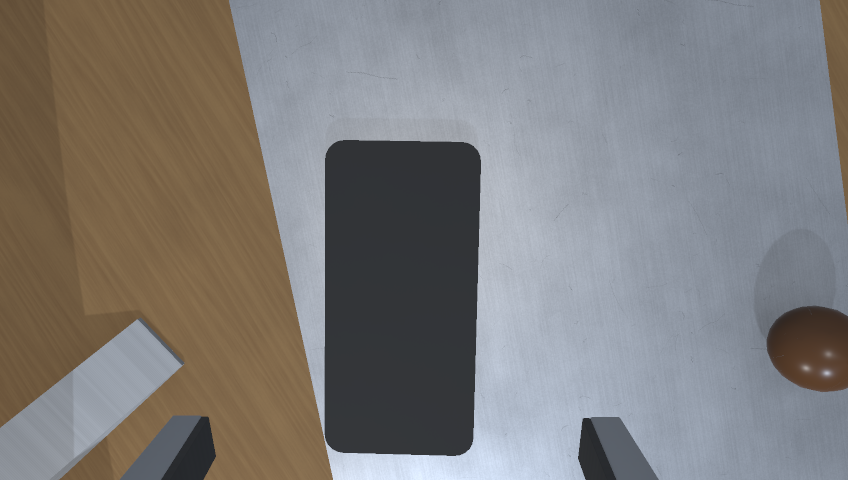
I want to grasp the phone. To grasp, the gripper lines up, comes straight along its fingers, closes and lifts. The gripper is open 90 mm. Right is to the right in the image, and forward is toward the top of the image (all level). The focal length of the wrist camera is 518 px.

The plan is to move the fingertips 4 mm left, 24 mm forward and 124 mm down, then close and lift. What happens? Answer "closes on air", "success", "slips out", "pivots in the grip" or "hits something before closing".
success

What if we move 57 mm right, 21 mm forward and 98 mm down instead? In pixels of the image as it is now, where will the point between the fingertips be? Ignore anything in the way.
(546, 284)

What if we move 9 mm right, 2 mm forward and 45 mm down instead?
(431, 368)
